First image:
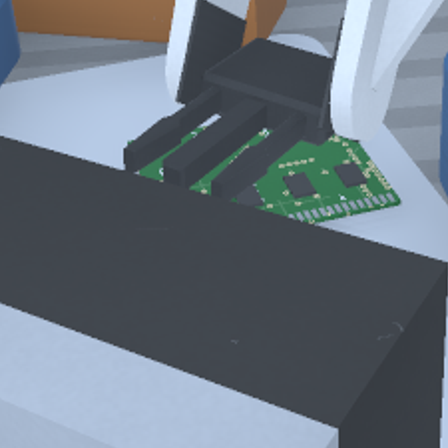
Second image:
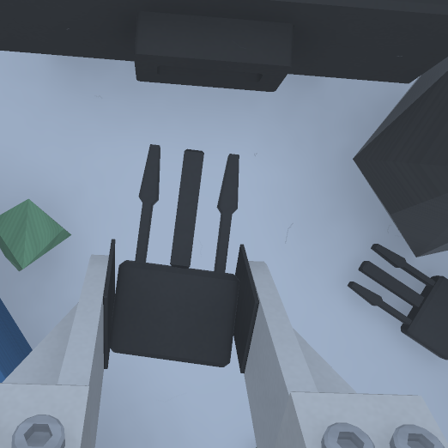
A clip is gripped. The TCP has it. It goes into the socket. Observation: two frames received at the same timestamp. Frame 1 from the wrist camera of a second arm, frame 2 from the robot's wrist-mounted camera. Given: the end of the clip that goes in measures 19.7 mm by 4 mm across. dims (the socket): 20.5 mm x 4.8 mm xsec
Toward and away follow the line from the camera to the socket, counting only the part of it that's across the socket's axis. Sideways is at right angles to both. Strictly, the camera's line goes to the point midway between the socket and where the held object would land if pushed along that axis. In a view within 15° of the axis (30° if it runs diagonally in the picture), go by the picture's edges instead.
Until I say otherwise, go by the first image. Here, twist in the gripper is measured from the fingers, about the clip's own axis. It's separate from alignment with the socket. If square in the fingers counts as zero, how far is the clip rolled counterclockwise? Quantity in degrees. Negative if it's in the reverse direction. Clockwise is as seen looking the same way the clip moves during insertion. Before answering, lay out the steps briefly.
Across its tip, its midline runs from [123, 159] to [222, 195]
Square in the fingers, that would run from [124, 163] to [222, 191]
So it's rolled about 5° counterclockwise
Answer: 5

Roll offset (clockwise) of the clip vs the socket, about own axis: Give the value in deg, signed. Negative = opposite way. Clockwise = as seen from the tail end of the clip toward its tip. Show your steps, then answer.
Across its tip, its midline runs from [123, 159] to [222, 195]
Matched to the socket, that would run from [123, 161] to [222, 193]
So it's rolled about 3° counterclockwise
Answer: -3

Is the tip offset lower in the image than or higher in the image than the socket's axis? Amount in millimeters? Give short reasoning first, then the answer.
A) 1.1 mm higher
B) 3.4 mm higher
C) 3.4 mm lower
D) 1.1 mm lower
Tip at [171, 177], socket at [99, 208]
Gap along the axis ≈ 14.8 mm
Pushed straight in, it lands at [112, 231]
Its miss has a component of 25.5 px down in the image
Scale that way ≈ 7.41 px/mm
Offset = 25.5 / 7.41 = 3.4 mm
Answer: C

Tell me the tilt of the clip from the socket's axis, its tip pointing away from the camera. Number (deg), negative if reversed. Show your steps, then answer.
Tip at [171, 177]
30 mm back along its center line: [279, 94]
If it were straight, that would be at [271, 85]
The difference has a component of 0.6 px closer to the camera
At about 4.65 px/mm, that's 0.6 / 4.65 = 0.1 mm
Its tail end leans asin(0.1 / 30) = 0° that way
Answer: 0
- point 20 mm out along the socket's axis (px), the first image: [179, 138]
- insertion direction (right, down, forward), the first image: [-0.51, 0.49, -0.71]
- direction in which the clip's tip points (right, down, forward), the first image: [-0.55, 0.44, -0.70]
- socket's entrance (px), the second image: [209, 74]
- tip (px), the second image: [194, 151]
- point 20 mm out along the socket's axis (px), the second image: [202, 174]
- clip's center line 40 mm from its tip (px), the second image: [169, 351]
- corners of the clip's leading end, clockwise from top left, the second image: [149, 144], [239, 154], [237, 158], [151, 148]
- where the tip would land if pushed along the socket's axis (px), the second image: [199, 79]

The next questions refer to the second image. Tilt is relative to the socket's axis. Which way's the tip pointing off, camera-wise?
Toward the camera.

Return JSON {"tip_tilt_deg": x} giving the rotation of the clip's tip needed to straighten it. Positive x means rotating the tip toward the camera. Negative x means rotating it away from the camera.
{"tip_tilt_deg": -2}
